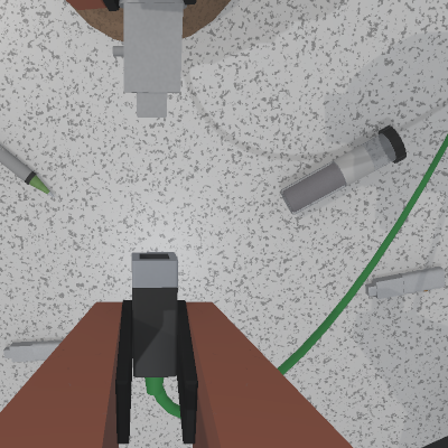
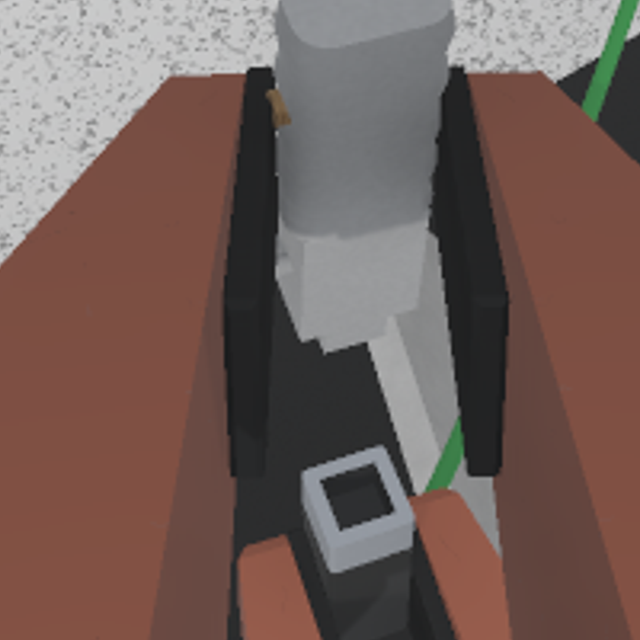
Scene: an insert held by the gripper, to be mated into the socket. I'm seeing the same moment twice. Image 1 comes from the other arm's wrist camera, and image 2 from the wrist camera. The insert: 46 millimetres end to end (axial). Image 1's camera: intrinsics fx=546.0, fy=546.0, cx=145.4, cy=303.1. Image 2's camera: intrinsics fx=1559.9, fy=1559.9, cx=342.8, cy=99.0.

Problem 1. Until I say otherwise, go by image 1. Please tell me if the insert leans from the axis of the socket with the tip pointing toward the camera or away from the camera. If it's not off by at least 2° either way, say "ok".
Away

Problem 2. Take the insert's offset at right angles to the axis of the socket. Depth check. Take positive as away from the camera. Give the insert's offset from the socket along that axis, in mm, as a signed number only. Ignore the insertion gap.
+3.2

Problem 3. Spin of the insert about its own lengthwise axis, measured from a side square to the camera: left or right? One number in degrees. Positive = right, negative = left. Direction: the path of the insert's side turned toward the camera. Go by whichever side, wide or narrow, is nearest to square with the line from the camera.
1.8

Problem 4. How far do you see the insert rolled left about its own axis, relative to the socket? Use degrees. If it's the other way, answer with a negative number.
0.6

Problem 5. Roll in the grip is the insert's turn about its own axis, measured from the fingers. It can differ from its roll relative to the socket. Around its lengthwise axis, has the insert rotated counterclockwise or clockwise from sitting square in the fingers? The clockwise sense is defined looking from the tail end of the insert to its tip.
Counterclockwise

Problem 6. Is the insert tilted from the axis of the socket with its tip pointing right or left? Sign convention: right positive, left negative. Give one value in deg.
-1.0
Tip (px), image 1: (151, 117)
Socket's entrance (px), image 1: (154, 256)
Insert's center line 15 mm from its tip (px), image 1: (152, 39)
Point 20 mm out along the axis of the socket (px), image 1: (154, 164)
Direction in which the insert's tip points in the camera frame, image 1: [-0.01, 0.94, 0.34]
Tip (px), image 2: (343, 319)
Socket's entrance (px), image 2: (357, 496)
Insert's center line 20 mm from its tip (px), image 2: (352, 199)
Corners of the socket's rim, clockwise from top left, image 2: (319, 480), (374, 461), (396, 512), (339, 531)
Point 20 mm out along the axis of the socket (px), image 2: (358, 398)
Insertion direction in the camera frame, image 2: [0.00, 0.68, 0.73]
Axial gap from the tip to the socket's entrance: 29.7 mm
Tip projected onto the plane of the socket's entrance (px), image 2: (343, 472)
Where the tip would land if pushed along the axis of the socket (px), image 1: (151, 253)

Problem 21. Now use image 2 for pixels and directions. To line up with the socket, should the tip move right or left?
Right

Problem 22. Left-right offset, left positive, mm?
1.5 mm
